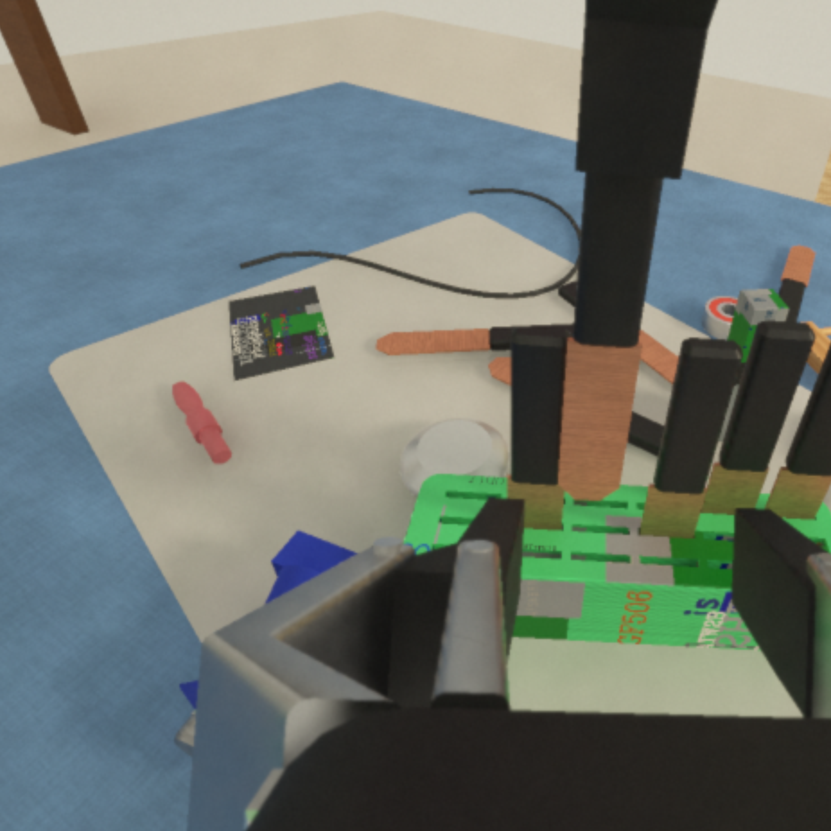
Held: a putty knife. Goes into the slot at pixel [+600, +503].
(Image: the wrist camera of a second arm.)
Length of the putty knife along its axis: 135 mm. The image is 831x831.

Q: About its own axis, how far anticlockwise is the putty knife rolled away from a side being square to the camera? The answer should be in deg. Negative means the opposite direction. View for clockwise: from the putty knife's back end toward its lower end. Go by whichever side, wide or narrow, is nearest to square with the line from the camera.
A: 4

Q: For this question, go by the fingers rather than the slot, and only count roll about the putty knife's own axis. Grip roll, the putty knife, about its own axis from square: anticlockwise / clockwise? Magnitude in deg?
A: 0°

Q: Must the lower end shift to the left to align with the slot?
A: no

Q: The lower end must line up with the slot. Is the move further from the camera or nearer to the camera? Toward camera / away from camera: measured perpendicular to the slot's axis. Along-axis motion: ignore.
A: further

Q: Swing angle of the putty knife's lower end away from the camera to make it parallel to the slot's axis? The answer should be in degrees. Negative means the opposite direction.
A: 0

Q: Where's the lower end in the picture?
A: (587, 499)

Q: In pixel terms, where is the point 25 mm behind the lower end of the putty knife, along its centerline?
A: (592, 449)

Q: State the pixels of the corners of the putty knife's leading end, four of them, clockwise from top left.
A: (574, 497), (599, 498), (599, 500), (574, 499)

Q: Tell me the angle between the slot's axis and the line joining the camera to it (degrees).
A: 37

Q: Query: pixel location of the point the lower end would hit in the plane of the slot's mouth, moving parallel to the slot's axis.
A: (581, 549)

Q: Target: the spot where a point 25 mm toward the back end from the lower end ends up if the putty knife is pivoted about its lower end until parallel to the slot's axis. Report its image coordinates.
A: (592, 449)

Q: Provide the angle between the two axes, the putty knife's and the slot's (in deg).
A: 0
